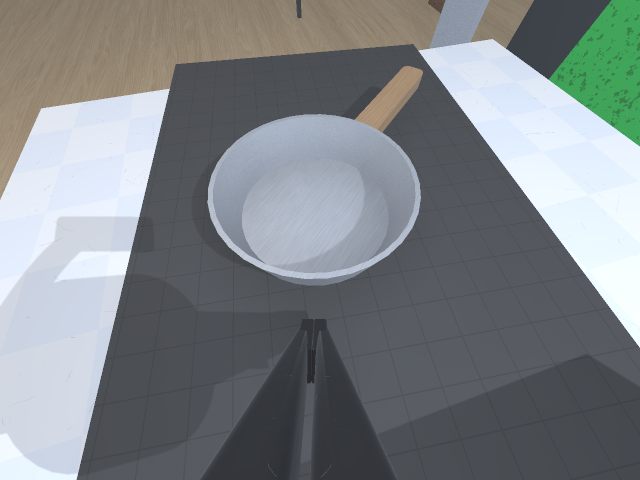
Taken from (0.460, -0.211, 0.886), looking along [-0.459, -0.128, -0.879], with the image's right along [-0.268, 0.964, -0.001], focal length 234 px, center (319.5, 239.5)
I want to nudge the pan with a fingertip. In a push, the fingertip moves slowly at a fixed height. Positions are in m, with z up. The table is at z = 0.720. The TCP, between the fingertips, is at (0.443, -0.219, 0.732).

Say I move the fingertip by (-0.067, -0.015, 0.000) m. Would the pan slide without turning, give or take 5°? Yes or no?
Yes
